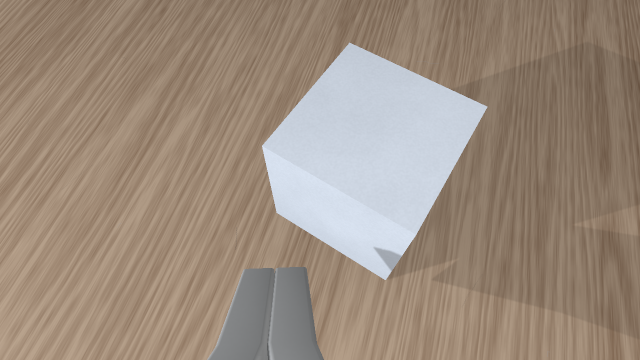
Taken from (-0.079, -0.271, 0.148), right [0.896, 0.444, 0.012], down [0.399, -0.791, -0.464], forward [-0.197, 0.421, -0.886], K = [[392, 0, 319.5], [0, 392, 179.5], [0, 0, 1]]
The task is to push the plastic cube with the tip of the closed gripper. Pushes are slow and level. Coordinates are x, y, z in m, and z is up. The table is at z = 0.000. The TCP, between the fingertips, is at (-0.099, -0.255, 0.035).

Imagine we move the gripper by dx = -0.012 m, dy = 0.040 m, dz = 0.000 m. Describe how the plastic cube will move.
It slides, and turns clockwise by about 20° (seen from above).

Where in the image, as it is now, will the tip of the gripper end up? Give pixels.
(304, 165)

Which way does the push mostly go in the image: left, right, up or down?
up

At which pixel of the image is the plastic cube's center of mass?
(368, 166)
